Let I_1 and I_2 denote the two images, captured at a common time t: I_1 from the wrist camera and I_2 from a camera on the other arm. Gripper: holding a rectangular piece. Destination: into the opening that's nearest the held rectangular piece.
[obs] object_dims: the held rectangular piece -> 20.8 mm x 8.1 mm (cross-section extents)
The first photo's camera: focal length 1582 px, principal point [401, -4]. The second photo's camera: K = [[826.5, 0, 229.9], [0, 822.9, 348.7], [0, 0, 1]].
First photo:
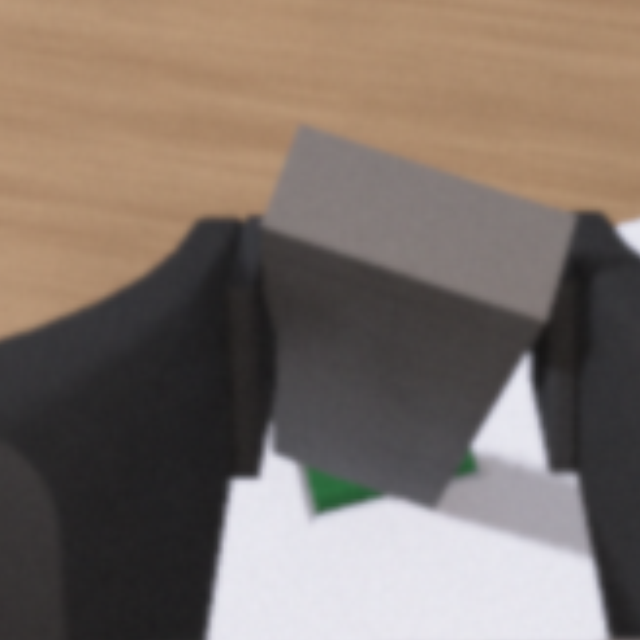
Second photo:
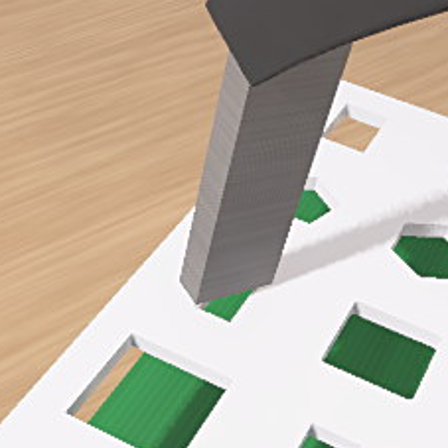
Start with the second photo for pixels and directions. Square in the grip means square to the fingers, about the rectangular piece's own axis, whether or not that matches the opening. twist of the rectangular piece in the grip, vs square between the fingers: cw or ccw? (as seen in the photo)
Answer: cw
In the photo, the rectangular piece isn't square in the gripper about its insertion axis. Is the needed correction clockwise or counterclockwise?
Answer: Counterclockwise
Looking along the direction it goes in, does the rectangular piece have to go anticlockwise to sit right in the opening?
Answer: Yes
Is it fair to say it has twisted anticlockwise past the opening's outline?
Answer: No
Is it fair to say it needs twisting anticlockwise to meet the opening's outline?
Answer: Yes
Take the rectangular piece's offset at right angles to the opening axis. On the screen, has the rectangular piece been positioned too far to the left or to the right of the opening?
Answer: It has been positioned too far to the left.
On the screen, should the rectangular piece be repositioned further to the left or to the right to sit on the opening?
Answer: It should be repositioned further to the right.
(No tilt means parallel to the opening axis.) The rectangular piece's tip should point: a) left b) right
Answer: b
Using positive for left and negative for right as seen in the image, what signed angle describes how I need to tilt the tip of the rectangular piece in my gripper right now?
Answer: -6°
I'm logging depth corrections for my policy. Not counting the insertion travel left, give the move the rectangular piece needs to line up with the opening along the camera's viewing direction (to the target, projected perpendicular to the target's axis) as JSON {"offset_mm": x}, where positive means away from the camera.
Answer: {"offset_mm": 2.4}
